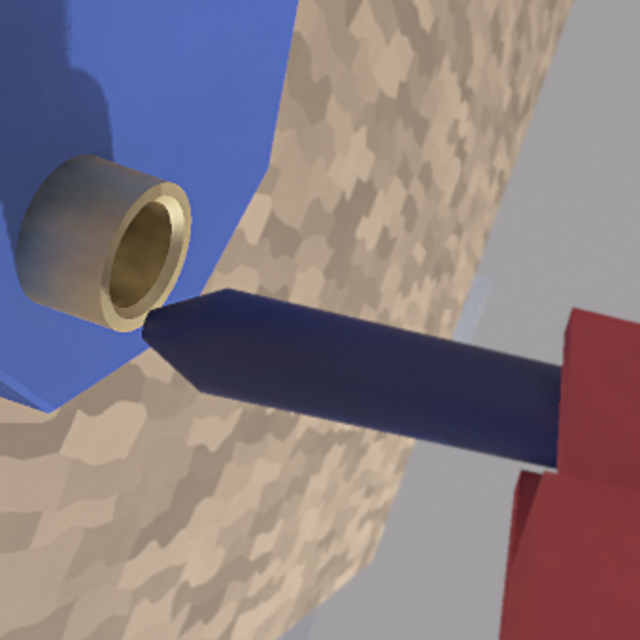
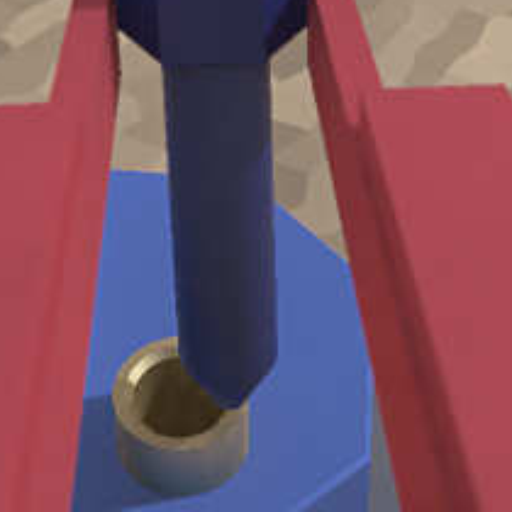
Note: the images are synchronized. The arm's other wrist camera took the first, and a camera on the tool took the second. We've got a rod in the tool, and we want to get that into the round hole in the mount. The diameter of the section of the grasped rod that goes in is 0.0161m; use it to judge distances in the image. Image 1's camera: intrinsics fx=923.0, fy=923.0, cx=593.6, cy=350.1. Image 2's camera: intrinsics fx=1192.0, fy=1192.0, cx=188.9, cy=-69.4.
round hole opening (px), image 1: [149, 257]
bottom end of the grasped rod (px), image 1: [148, 325]
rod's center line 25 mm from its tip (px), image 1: [319, 363]
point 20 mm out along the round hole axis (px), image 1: [278, 302]
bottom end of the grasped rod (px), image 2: [230, 399]
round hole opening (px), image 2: [180, 390]
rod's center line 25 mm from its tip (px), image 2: [224, 272]
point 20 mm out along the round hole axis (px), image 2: [175, 306]
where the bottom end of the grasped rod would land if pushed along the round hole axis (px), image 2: [230, 411]
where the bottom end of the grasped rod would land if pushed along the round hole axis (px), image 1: [129, 318]
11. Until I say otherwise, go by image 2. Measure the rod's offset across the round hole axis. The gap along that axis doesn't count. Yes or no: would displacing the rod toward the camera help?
No
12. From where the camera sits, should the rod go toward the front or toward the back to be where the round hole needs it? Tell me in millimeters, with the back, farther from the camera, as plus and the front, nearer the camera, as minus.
+4.6 mm
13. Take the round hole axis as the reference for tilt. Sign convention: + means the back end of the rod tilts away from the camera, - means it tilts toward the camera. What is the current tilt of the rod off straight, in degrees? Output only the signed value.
+10
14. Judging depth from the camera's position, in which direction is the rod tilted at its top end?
Away from the camera's position
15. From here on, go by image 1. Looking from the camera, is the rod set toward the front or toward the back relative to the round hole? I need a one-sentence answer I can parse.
It is set toward the back.
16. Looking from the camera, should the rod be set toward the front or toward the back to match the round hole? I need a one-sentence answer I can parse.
It should be set toward the front.
